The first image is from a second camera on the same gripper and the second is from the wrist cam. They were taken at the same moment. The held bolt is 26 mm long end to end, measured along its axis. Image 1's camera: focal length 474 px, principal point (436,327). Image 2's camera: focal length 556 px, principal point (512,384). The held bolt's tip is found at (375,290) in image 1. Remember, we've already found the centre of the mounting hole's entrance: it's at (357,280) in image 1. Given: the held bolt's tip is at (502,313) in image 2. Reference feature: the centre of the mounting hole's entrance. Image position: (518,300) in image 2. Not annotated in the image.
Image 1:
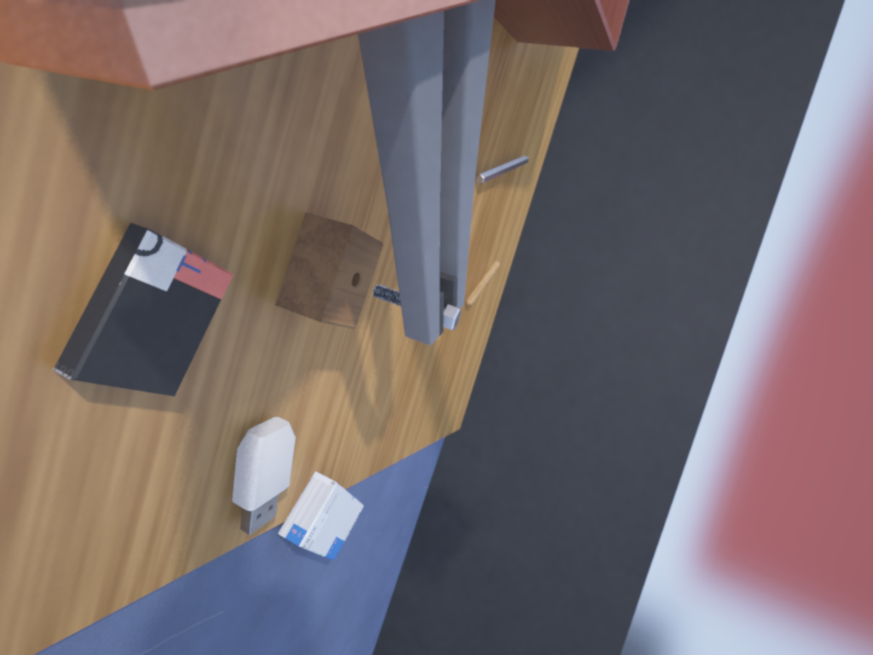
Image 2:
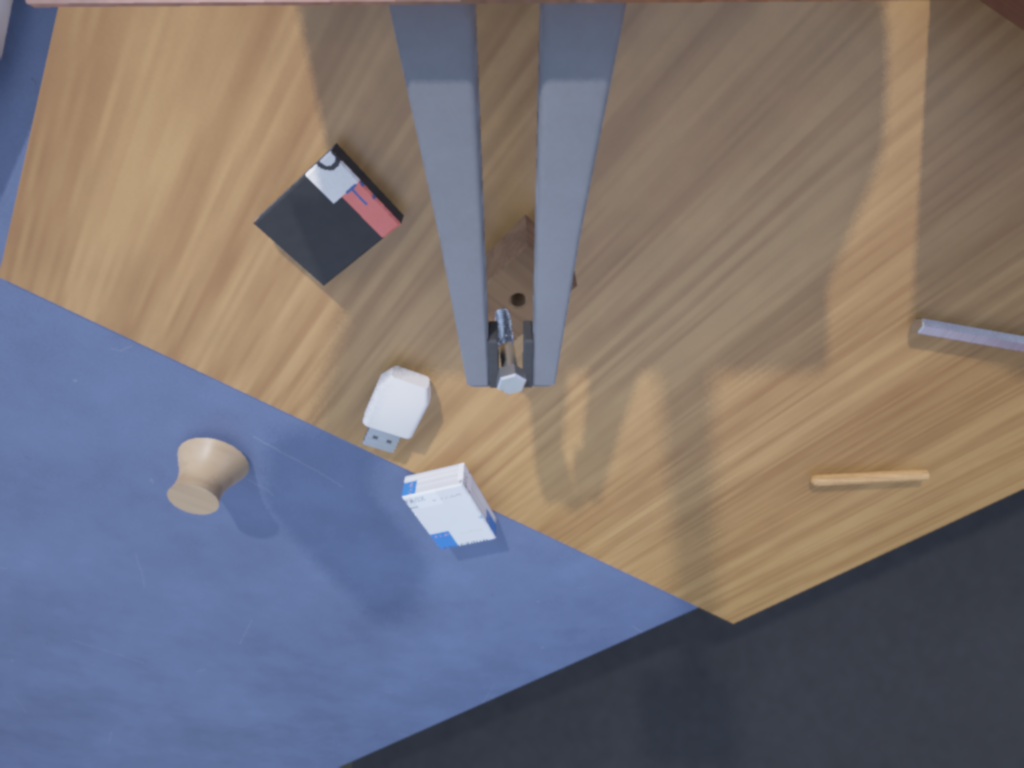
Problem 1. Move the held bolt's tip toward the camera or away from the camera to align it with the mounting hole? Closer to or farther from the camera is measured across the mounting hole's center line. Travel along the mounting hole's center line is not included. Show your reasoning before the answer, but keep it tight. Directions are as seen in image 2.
Image 2: tip at (502,313), mounting hole at (518,300)
Image 1: tip at (375,290), mounting hole at (357,280)
Let g be the gap along the axis, d the offset away from image 2's camera, and s the offset to the right in image 2
s ≈ -4.4 mm
In image 2 it looks 3.2 mm out along the axis: 0.53 g + 0.85 d + 0.02 s = 3.2
In image 1 it looks 5.9 mm out along the axis: 0.85 g + 0.35 d + 0.4 s = 5.9
Solving: g = 10.0 mm, d = -2.4 mm
So: Away

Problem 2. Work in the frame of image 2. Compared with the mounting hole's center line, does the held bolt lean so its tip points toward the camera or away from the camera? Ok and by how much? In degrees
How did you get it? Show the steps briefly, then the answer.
If it were straight, the held bolt would be seen about 33° from end-on
It's seen about 41° from end-on
Its rear end leans 41 - 33 = 8° away from the camera, so its tip points toward the camera
So: Toward, 8 degrees

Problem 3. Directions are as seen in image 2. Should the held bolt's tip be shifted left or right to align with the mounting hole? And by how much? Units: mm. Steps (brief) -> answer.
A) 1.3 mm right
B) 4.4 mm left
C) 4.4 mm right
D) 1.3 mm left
Tip at (502,313), mounting hole at (518,300)
Gap along the axis ≈ 10.0 mm
Pushed straight in, it lands at (502,294)
Its miss has a component of 15.9 px left
Scale that way ≈ 3.6 px/mm
Offset = 15.9 / 3.6 = 4.4 mm
So: C

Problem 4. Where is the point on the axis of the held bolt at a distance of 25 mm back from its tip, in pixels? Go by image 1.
(455,319)

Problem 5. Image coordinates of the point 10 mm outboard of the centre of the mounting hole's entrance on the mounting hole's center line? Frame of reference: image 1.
(384,288)

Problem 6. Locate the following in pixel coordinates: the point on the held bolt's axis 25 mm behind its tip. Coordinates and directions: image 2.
(511,383)

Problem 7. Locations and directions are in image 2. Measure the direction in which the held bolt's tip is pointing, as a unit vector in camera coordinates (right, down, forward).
[-0.10, -0.74, 0.67]

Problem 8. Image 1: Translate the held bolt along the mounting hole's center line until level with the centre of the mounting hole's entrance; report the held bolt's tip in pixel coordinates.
(347,281)
